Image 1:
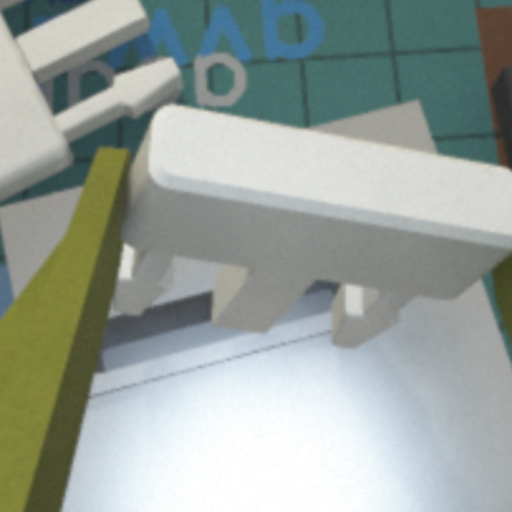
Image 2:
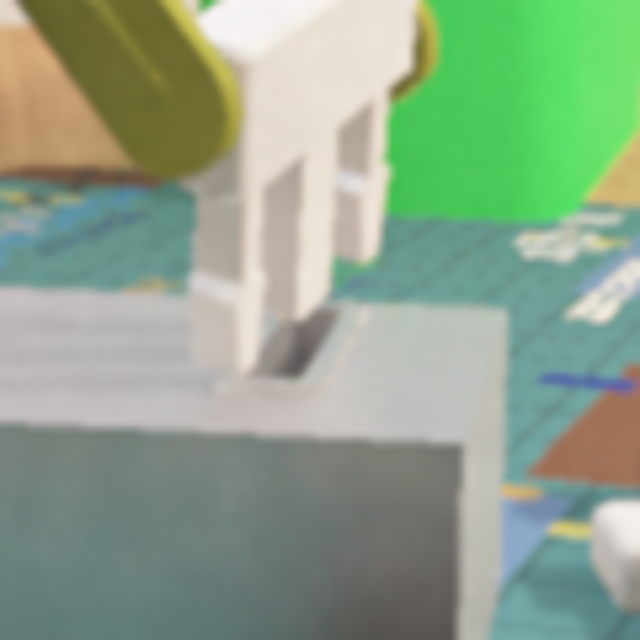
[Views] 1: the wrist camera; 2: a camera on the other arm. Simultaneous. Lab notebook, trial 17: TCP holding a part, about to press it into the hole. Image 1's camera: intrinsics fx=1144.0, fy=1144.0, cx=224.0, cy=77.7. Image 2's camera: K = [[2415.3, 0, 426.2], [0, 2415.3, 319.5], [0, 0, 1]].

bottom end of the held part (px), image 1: (238, 307)
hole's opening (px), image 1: (220, 314)
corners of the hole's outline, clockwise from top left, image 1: (81, 325), (344, 254), (359, 303), (91, 376)
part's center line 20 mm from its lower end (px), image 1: (286, 249)
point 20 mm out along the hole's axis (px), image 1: (217, 284)
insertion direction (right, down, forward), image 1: [0.02, 0.37, 0.93]
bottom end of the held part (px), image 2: (288, 303)
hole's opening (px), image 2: (296, 340)
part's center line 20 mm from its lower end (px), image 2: (295, 147)
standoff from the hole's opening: 4.9 mm
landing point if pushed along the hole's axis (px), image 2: (287, 344)
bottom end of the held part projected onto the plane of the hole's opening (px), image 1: (238, 314)

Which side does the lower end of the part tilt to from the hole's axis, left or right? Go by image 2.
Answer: left

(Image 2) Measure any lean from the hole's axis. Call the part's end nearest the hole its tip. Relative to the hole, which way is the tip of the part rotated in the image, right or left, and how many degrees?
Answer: Left, 2 degrees

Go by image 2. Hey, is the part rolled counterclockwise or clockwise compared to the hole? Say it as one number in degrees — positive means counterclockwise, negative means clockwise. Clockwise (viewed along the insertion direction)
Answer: -20

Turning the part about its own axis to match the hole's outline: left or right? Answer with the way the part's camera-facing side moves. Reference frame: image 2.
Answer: right

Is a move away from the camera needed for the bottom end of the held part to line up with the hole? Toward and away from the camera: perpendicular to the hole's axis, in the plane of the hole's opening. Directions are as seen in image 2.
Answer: yes

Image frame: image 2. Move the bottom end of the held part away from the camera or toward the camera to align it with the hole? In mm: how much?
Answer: away, 2.2 mm

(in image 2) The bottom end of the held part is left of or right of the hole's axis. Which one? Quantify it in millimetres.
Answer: left, 1.0 mm

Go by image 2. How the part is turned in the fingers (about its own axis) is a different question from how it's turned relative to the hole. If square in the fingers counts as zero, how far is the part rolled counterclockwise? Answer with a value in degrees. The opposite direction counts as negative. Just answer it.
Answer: 1

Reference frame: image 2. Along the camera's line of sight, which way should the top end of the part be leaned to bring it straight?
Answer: Away from the camera

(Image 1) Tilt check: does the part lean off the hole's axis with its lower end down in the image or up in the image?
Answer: down

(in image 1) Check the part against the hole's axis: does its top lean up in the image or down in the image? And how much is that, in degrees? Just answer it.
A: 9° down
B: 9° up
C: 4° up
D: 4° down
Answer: B

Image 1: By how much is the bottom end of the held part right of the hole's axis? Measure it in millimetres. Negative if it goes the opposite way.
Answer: 2.5

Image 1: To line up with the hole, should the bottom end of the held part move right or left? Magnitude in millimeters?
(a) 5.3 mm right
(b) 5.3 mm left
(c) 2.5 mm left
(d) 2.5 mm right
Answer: c
